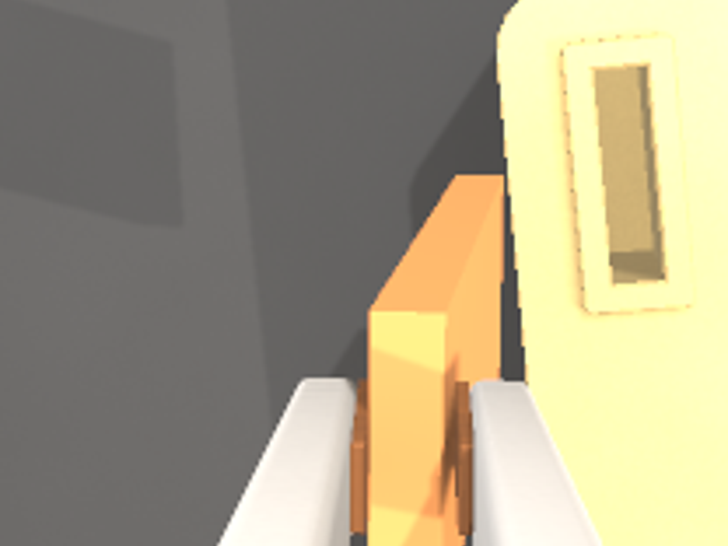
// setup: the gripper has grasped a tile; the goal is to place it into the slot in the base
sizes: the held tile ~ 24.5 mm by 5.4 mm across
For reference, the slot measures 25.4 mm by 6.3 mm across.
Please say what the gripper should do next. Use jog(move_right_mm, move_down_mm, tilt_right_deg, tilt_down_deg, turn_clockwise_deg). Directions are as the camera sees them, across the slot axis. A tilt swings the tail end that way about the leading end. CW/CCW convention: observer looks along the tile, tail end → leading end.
jog(17.4, -11.9, 0, -3, -7)
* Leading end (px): [478, 278]
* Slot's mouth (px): [629, 176]
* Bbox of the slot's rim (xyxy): [592, 65, 665, 285]
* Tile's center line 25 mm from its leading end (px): [460, 326]
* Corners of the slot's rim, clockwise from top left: [592, 70], [646, 65], [665, 280], [611, 285]
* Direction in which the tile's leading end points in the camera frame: [0.12, -0.15, 0.98]
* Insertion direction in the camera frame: [0.11, -0.09, 0.99]
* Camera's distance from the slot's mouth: 18.8 cm

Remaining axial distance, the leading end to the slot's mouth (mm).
Unclear from nearly end-on: roughly 0 to 18 mm. A look from the side would settle it.
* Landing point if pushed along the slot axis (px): [480, 274]
